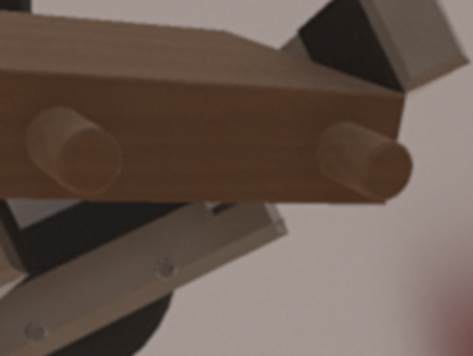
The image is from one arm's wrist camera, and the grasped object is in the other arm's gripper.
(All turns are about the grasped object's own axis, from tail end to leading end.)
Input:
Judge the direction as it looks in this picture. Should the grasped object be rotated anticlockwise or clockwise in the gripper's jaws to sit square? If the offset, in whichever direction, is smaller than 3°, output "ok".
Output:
Anticlockwise

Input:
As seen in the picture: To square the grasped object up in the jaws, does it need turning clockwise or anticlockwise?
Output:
Anticlockwise

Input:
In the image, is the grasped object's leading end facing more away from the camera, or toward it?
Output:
Toward

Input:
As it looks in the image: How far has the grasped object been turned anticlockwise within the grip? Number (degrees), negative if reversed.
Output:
-26

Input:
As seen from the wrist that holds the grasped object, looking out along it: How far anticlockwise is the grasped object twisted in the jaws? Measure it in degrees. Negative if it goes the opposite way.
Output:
26
